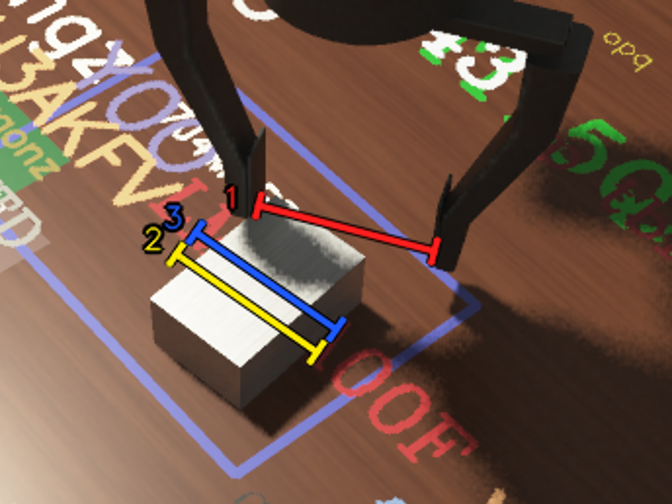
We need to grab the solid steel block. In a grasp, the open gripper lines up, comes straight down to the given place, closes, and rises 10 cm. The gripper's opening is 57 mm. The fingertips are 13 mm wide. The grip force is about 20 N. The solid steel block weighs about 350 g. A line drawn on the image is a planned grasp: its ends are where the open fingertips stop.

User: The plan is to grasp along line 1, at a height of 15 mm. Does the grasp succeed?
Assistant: No
